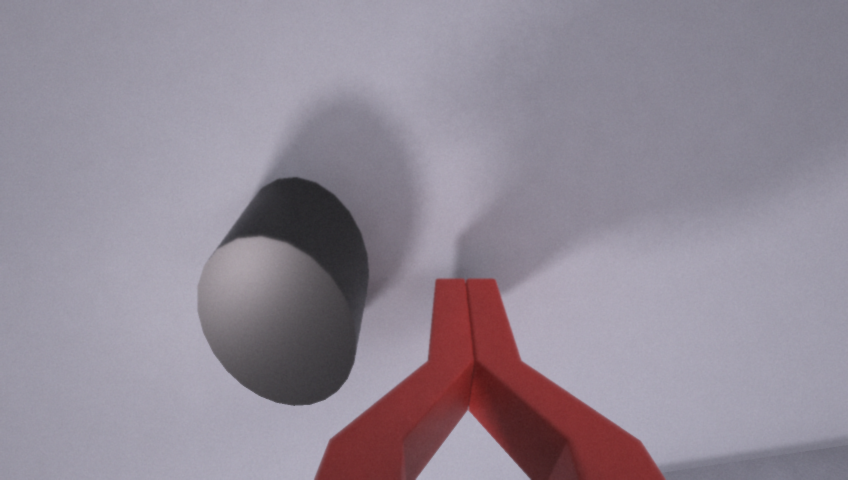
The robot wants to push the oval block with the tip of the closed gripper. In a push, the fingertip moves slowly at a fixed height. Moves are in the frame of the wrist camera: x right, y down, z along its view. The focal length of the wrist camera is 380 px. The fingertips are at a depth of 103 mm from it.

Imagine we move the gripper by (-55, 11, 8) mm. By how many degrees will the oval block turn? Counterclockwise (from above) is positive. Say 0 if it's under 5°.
-49

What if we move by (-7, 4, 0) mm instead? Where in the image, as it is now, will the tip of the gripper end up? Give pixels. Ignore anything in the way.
(437, 322)

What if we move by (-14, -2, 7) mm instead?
(412, 294)

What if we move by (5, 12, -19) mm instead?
(493, 374)

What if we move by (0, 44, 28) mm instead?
(454, 420)
